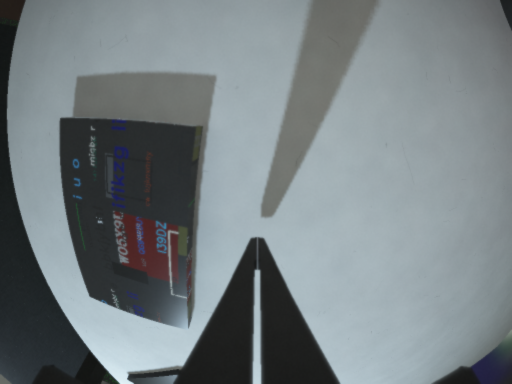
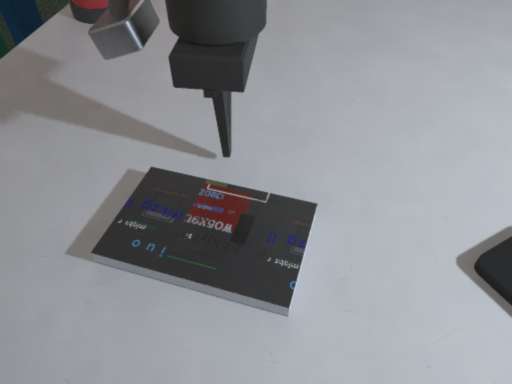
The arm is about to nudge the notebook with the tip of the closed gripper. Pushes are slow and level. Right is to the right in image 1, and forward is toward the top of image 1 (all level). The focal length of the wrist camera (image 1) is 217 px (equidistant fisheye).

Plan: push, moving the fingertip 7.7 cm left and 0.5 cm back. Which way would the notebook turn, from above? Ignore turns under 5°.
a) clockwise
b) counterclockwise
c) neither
c

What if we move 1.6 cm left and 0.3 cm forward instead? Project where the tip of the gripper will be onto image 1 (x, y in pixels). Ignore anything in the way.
[230, 236]
